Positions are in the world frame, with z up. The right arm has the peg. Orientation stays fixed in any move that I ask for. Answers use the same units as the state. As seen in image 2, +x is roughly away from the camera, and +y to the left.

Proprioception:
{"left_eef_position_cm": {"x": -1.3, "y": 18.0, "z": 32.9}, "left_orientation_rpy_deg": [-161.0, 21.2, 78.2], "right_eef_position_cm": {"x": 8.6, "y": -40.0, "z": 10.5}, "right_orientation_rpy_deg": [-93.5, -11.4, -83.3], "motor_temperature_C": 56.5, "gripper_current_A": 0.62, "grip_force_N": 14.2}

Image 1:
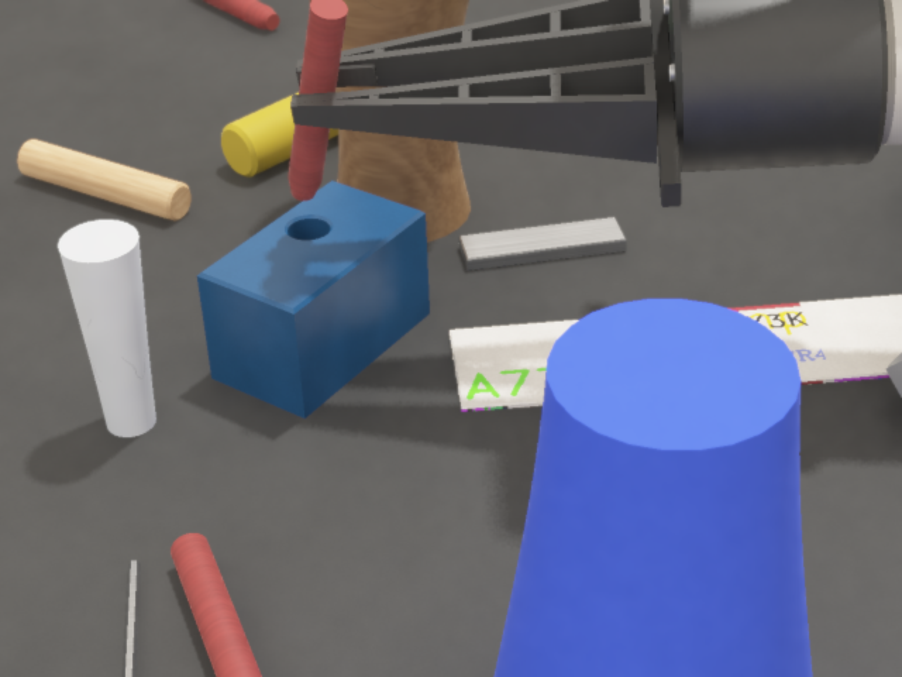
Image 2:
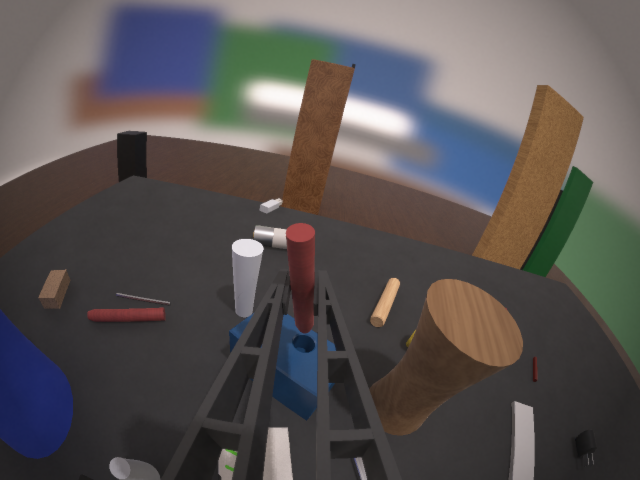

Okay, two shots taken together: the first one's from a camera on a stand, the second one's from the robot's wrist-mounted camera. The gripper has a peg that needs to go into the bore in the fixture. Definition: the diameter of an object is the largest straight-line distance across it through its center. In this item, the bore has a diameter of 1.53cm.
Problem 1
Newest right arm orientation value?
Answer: [-93.5, -11.4, -83.3]
